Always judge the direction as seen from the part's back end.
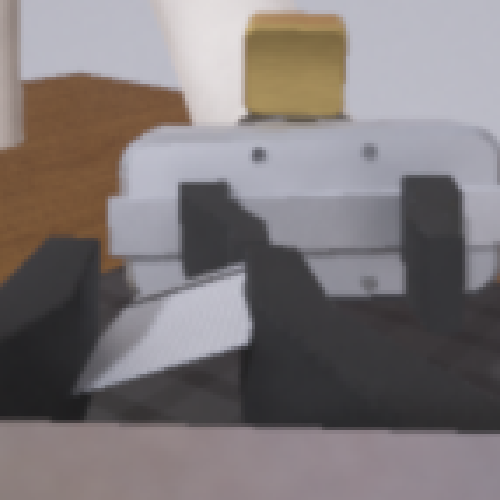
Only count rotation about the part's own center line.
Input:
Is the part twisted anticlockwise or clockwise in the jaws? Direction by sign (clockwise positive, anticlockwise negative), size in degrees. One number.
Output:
-20

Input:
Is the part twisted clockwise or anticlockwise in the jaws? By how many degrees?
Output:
20° anticlockwise
